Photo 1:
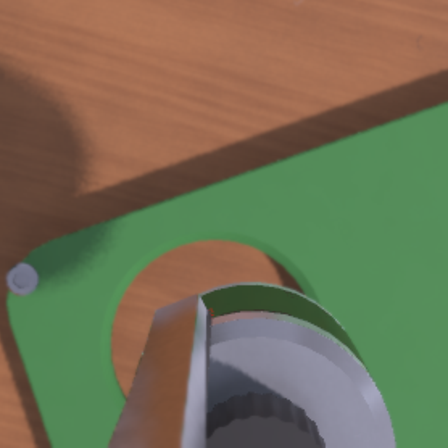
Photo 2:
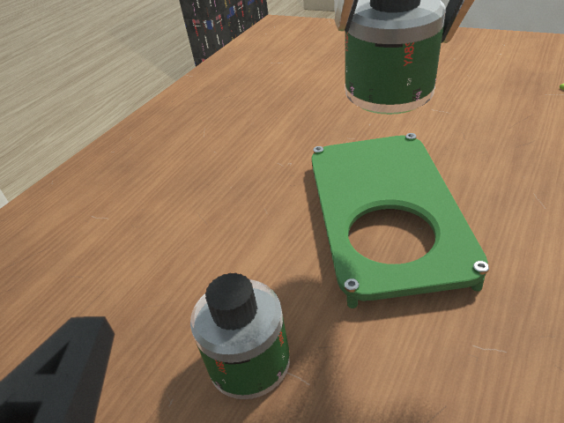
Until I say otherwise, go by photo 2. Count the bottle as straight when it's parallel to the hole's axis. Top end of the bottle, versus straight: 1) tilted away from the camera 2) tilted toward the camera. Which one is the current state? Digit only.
2

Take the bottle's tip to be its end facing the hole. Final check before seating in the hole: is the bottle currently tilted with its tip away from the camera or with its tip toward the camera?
It is tilted with its tip 2° away from the camera.

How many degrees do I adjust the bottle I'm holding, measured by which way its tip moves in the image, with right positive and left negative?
2°

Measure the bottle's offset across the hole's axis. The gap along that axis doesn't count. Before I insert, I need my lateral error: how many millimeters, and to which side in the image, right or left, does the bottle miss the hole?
3 mm, left

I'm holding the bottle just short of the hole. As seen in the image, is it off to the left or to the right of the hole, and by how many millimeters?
To the left, 3 mm

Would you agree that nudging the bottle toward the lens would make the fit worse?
No

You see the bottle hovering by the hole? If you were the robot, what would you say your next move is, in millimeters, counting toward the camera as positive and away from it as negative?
+4 mm
